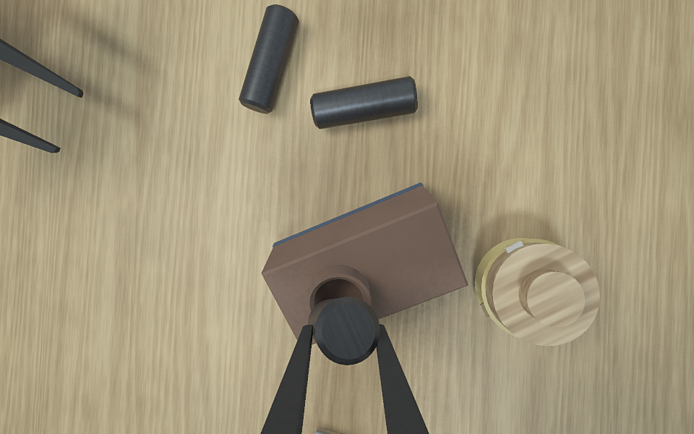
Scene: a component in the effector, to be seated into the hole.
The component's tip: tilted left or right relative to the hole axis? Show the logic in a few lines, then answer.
Tip at (330, 322)
50 mm back along its center line: (344, 328)
If it were straight, that would be at (326, 402)
The difference has a component of 15.4 px right
At about 2.93 px/mm, that's 15.4 / 2.93 = 5.3 mm
Its rear end leans asin(5.3 / 50) = 6° that way, so its tip points left
Answer: Left
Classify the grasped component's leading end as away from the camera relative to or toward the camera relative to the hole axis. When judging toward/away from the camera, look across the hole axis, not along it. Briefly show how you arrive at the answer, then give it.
Tip at (330, 322), hole at (338, 303)
Gap along the axis ≈ 7.2 mm
Pushed straight in, it lands at (330, 314)
Its miss has a component of 10.7 px away from the camera
Scale that way ≈ 1.85 px/mm
Offset = 10.7 / 1.85 = 5.8 mm
Answer: Away
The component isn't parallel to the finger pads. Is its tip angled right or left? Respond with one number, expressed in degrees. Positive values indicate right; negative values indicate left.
-7
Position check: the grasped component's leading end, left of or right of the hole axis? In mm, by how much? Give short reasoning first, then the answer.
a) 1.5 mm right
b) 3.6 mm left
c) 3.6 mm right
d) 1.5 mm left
Tip at (330, 322), hole at (338, 303)
Gap along the axis ≈ 7.2 mm
Pushed straight in, it lands at (330, 314)
Its miss has a component of 7.4 px left
Scale that way ≈ 2.08 px/mm
Offset = 7.4 / 2.08 = 3.6 mm
Answer: b
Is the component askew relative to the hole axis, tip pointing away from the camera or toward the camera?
Away
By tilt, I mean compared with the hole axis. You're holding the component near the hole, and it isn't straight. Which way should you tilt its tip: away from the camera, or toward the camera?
toward
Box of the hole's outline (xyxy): [313, 281, 363, 325]
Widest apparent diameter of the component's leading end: 38 px
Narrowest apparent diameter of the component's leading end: 36 px
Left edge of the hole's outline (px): (313, 303)
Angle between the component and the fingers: 30°
